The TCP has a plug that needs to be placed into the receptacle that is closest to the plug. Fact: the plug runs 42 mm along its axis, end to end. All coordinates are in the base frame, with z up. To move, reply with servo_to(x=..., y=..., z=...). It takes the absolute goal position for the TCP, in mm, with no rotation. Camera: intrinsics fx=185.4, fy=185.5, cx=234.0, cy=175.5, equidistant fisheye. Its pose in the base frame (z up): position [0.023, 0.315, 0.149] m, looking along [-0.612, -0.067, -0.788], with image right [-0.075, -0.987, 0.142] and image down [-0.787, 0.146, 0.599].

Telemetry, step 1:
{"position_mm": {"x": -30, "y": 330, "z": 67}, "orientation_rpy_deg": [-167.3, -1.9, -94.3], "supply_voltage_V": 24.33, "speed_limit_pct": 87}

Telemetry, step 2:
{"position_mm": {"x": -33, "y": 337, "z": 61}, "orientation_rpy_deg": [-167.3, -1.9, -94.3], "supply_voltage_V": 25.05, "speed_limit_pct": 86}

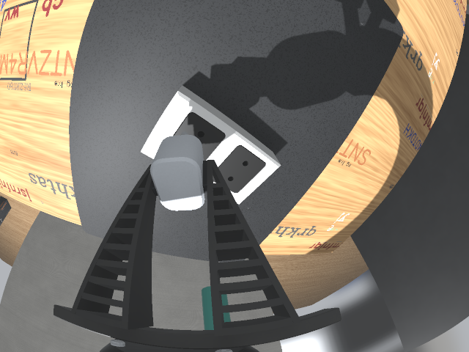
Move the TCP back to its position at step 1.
servo_to(x=-30, y=330, z=67)
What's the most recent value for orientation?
[-167.3, -1.9, -94.3]
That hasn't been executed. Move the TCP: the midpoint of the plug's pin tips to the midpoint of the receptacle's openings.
servo_to(x=-38, y=334, z=48)
